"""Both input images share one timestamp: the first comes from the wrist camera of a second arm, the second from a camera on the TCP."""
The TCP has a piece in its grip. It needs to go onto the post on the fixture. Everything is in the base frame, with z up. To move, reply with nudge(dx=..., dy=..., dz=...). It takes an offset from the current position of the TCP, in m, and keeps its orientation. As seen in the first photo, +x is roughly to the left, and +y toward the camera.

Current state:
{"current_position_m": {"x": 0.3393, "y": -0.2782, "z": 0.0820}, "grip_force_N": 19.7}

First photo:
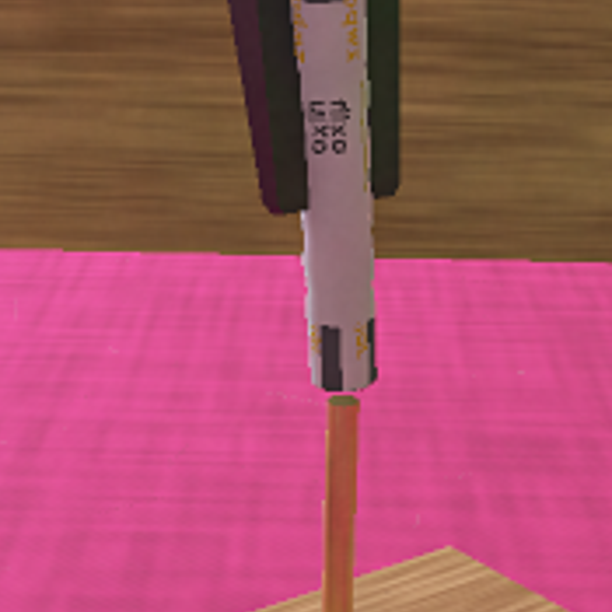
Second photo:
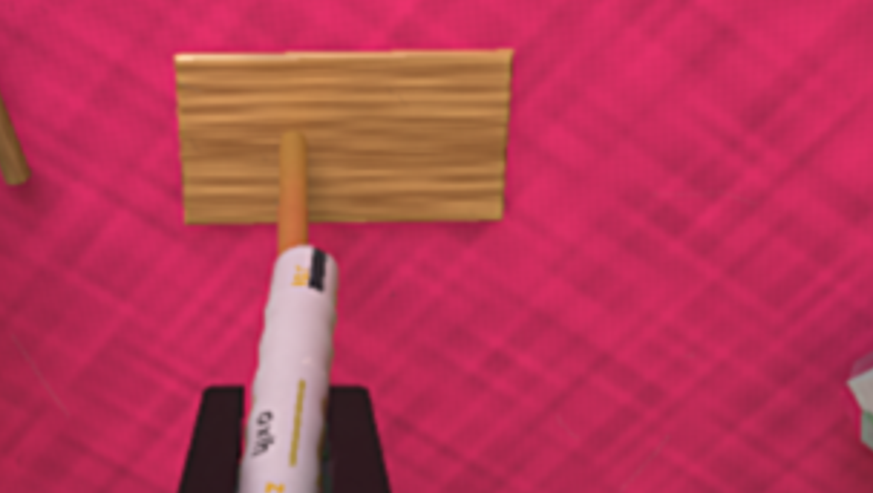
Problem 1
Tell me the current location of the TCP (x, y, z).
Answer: {"x": 0.3393, "y": -0.2782, "z": 0.0820}
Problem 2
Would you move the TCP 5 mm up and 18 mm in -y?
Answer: nudge(dx=0.0000, dy=-0.0180, dz=0.0050)
